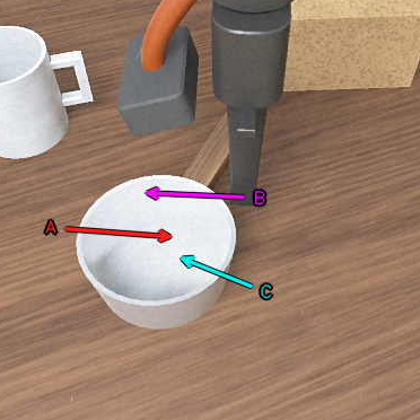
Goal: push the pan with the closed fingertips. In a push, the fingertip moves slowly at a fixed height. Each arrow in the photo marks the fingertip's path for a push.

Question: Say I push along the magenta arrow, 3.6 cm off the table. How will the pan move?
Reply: It slides, and turns counterclockwise by about 35° (seen from above).
